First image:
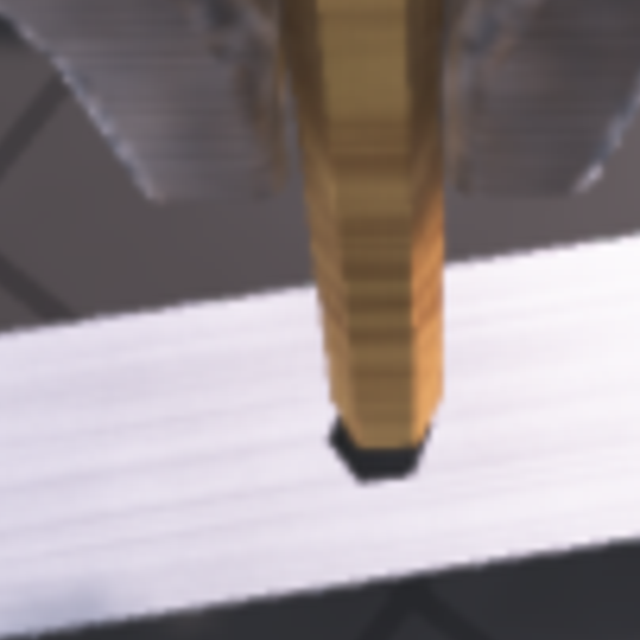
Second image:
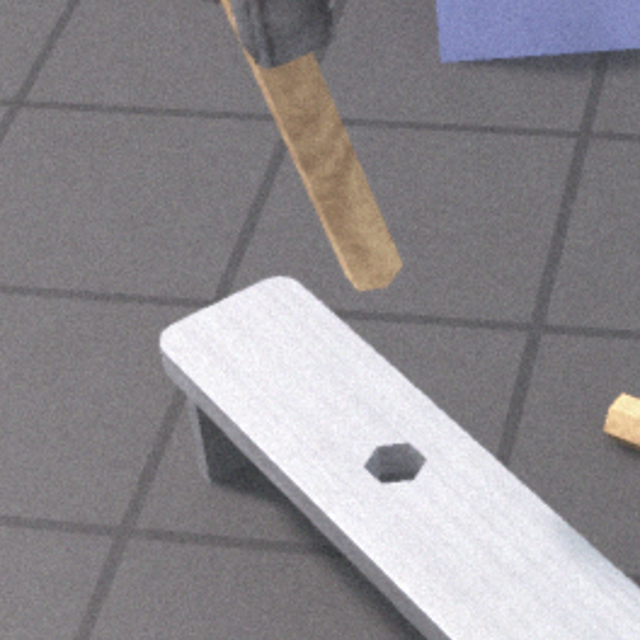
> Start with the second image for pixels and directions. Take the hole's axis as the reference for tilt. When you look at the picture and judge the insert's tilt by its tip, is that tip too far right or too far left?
The tip is too far right.

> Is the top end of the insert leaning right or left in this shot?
Left.

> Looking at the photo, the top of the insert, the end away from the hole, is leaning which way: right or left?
left

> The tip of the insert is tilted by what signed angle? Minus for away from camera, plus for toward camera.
-7°

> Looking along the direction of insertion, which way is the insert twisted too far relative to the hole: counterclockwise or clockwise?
clockwise

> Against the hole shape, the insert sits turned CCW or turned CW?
CW
